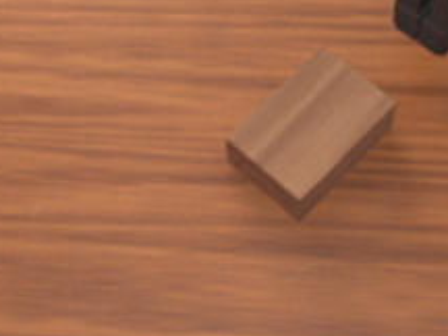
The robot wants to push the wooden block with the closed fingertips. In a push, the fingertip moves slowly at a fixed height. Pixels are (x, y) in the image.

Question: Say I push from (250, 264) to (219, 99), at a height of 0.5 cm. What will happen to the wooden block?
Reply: It slides, and turns clockwise by about 35° (seen from above).

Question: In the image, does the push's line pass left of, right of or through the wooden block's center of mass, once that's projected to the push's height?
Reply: Left of it

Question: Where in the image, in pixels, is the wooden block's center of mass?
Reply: (311, 132)

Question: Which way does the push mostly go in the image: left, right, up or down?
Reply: up
